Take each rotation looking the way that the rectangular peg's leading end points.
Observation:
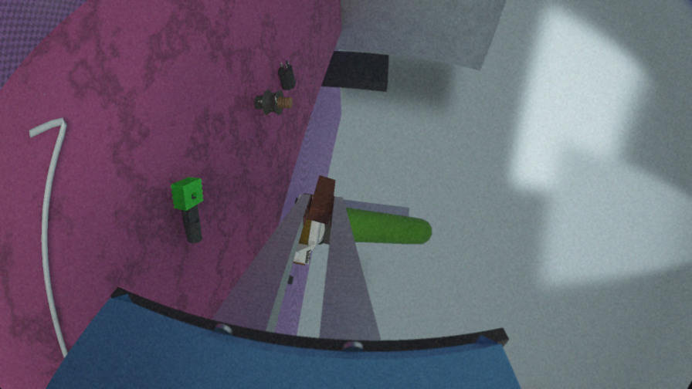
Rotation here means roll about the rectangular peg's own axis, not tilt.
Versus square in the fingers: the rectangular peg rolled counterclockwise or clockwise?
Clockwise
